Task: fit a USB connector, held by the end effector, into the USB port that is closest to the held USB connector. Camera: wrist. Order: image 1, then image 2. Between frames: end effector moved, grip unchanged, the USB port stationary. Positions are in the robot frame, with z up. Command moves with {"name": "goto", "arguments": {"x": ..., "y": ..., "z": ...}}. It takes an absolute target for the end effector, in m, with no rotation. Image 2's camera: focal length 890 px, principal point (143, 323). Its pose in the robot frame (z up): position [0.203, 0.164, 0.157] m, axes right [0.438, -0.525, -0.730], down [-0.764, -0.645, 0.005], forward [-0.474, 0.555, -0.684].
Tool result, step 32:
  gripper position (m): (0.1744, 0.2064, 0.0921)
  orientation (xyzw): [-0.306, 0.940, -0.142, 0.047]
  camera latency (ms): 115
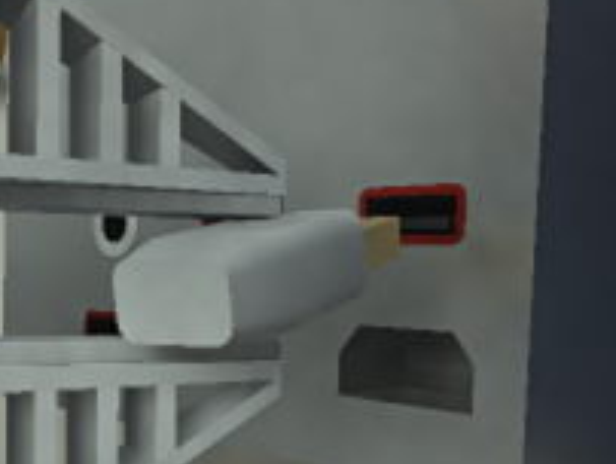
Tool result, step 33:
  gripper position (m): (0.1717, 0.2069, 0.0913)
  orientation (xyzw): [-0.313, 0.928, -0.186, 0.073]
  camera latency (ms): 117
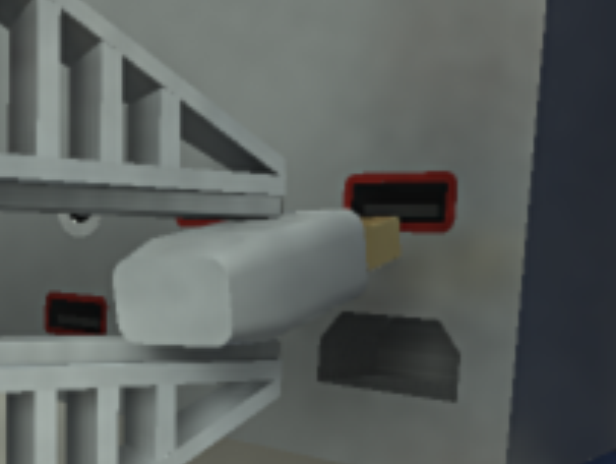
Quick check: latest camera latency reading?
117 ms
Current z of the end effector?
0.0913
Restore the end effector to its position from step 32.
{"name": "goto", "arguments": {"x": 0.1744, "y": 0.2064, "z": 0.0921}}
